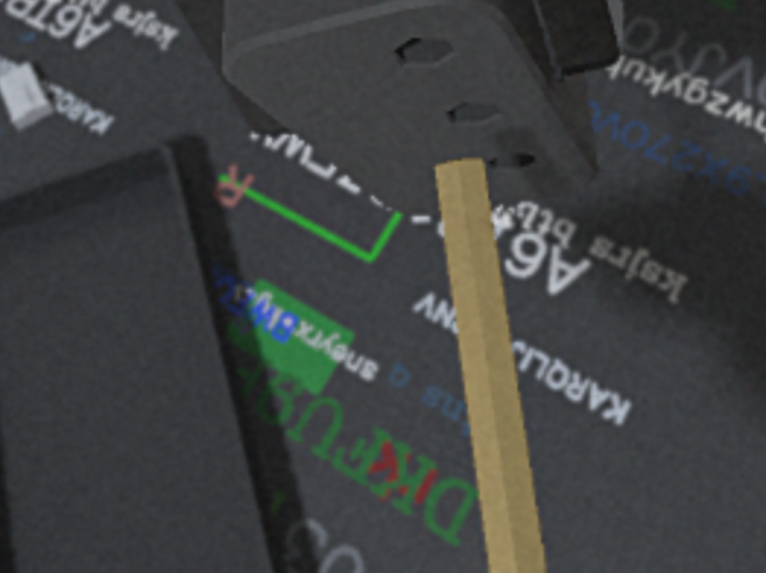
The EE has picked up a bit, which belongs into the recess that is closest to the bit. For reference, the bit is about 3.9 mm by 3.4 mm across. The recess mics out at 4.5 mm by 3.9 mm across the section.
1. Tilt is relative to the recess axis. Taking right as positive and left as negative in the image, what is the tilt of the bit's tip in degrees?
-4°

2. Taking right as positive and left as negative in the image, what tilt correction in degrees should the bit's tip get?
4°

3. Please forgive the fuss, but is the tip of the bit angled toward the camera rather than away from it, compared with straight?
Yes

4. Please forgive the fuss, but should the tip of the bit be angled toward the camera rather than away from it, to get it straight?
No

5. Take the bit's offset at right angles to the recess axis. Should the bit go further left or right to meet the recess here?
left
